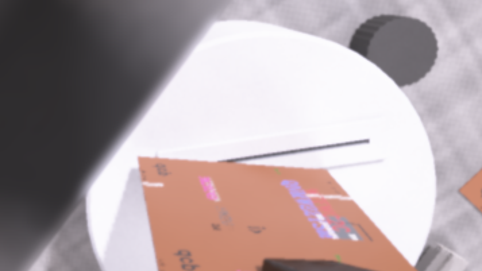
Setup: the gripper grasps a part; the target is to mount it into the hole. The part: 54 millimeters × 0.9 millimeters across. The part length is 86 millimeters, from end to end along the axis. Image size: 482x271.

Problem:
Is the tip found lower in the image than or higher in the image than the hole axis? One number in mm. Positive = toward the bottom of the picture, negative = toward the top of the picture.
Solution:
+2.1
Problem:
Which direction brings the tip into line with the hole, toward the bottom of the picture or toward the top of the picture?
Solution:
Up
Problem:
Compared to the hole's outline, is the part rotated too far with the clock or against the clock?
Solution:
with
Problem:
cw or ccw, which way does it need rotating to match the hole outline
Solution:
ccw
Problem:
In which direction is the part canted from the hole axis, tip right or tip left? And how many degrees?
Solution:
1.1 degrees left
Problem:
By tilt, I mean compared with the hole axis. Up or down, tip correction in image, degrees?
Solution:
Down 5.7°
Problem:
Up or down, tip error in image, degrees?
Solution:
Up 5.7°
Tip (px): (231, 163)
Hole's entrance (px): (272, 155)
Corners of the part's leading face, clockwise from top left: (142, 155), (321, 168), (320, 171), (141, 158)
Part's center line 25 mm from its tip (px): (250, 199)
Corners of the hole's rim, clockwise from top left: (179, 166), (367, 138), (367, 144), (179, 171)
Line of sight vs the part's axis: 23.7 degrees
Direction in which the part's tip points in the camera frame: [0.02, -0.34, 0.94]
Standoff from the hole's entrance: 1.9 mm
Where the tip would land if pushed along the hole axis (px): (230, 161)
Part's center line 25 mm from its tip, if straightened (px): (249, 189)
